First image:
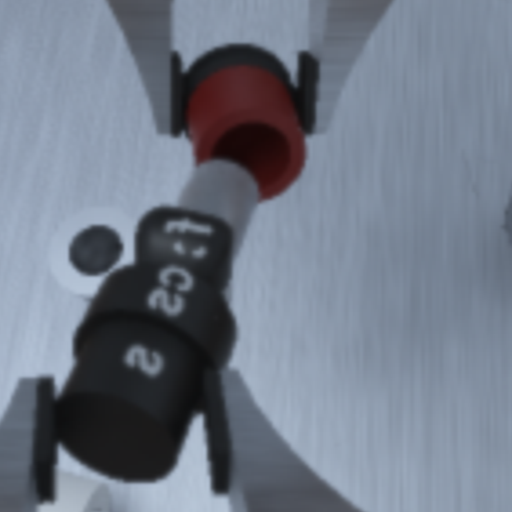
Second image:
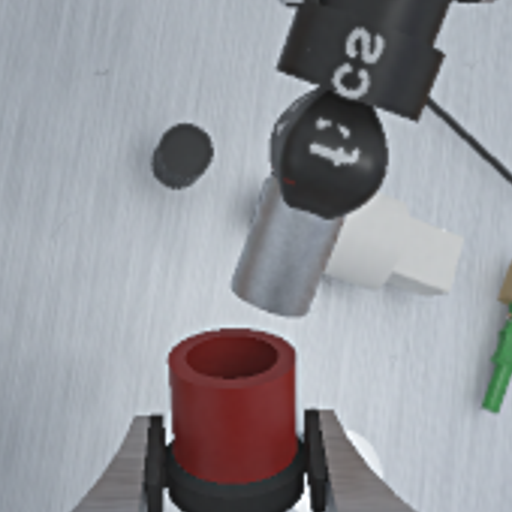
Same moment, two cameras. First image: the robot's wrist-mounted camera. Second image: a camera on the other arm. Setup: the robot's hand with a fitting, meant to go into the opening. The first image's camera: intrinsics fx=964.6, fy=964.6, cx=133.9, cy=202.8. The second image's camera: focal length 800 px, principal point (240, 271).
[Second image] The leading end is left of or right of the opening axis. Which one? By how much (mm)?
5.6 mm right
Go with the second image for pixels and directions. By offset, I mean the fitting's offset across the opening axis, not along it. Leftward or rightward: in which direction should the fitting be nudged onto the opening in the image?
Leftward
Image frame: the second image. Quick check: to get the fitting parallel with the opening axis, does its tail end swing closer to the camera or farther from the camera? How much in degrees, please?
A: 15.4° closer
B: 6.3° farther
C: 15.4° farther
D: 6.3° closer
D
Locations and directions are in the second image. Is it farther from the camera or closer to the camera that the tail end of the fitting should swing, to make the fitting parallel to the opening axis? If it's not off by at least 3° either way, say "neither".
closer
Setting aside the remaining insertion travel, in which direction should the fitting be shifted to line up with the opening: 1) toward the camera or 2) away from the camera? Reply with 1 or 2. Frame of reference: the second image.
1
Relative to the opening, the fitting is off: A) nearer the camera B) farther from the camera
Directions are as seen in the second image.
B
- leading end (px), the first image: (223, 189)
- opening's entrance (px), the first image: (250, 157)
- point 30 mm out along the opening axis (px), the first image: (277, 261)
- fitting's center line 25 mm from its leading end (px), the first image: (179, 288)
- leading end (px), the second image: (268, 300)
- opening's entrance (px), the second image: (232, 356)
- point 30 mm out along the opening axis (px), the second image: (226, 162)
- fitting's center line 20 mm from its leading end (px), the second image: (316, 174)
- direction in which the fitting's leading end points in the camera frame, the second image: [-0.34, 0.91, 0.25]
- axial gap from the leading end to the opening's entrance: 8.6 mm
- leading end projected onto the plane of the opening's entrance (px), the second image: (268, 351)
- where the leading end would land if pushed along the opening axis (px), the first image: (218, 162)
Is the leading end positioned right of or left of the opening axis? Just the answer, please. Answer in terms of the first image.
left
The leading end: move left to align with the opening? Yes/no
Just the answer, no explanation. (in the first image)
no
